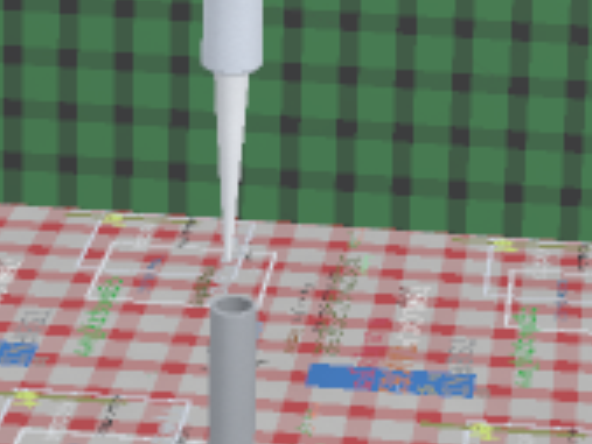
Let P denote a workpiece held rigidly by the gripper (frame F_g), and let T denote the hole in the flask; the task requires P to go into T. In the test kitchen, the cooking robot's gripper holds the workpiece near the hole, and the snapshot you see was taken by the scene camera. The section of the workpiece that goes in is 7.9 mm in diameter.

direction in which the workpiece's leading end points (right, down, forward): [-0.03, 0.98, 0.21]
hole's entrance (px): (233, 304)
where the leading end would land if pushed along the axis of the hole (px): (226, 331)

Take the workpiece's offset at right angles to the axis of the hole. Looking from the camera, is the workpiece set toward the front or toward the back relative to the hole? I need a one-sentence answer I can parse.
It is set toward the front.
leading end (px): (227, 258)
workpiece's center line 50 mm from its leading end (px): (232, 46)
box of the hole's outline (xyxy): [215, 297, 252, 312]

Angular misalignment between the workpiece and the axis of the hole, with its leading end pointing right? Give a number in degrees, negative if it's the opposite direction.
0
